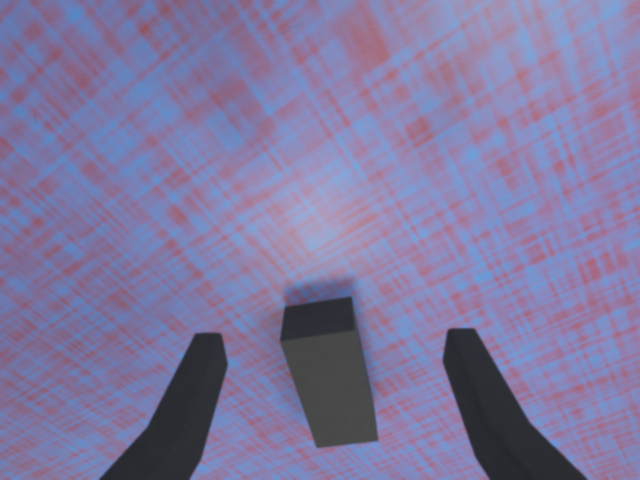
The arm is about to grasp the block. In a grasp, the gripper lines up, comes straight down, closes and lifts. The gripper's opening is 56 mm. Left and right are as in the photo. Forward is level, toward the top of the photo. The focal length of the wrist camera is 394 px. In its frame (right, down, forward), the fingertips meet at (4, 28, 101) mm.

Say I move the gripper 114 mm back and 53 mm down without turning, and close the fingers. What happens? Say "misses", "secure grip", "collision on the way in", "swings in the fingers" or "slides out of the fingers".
slides out of the fingers

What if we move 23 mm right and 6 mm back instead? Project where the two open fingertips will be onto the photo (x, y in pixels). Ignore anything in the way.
(312, 366) and (528, 363)

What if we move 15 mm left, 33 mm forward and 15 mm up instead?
(105, 279) and (411, 272)

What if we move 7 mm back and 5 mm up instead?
(224, 385) and (445, 382)
